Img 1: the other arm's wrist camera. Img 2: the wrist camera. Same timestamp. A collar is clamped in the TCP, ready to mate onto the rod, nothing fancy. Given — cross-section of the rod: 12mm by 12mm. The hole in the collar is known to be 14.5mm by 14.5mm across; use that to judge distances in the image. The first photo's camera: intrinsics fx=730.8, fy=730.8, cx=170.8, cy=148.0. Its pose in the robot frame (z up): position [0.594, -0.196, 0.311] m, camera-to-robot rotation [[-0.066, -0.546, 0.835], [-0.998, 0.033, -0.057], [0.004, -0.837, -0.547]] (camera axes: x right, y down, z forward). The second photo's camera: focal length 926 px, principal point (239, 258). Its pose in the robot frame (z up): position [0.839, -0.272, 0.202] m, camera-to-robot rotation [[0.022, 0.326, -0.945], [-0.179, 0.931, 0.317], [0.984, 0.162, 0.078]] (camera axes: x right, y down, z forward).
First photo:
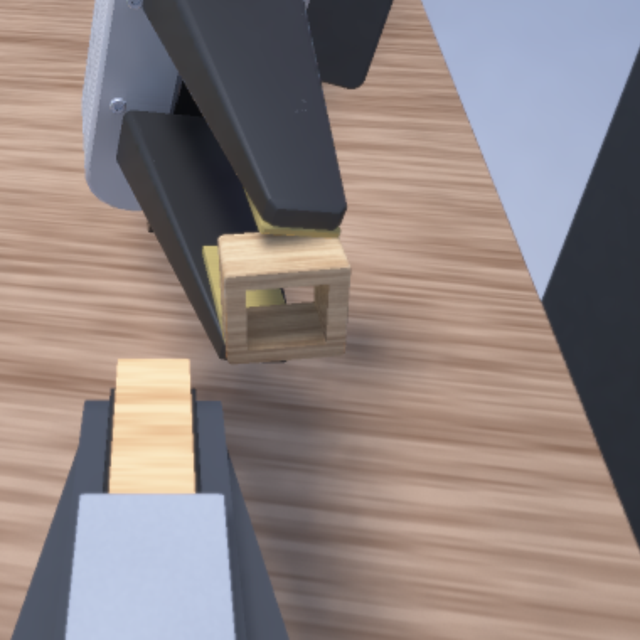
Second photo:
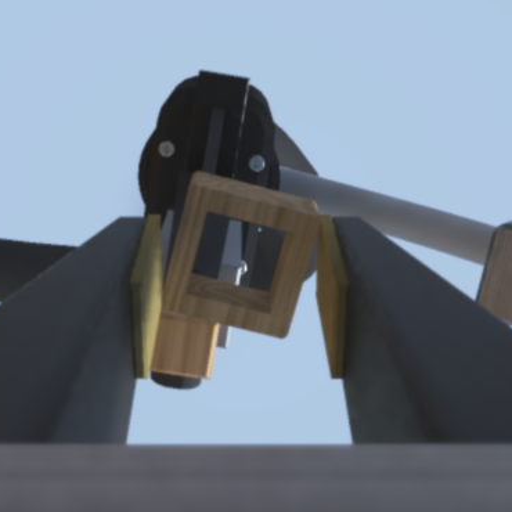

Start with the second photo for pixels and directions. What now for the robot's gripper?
Roll the collar 5° counterclockwise, as seen from its tail end. Shift the collar 8.4 mm left and 23.3 mm to the far side. Then guide it straight on.
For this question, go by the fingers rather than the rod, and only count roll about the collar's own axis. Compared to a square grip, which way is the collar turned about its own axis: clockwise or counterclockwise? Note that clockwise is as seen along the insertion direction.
Clockwise
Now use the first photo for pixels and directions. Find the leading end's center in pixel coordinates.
(287, 318)
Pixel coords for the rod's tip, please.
(153, 379)
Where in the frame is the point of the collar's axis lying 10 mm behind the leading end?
(278, 280)
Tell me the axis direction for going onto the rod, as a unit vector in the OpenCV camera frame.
[0.01, 0.52, -0.85]
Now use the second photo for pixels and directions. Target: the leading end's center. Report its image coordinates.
(240, 244)
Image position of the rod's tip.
(183, 347)
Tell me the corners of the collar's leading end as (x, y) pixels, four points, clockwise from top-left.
(194, 169), (317, 201), (283, 316), (164, 287)
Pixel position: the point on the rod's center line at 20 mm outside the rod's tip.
(176, 390)
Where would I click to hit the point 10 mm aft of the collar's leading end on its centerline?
(239, 261)
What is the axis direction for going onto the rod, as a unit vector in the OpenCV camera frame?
[0.00, -0.27, 0.96]
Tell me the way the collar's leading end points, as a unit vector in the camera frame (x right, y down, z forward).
[0.01, -0.29, 0.96]
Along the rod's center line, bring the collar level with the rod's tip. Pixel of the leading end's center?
(240, 233)
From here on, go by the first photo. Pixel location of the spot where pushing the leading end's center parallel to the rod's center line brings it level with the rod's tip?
(294, 351)
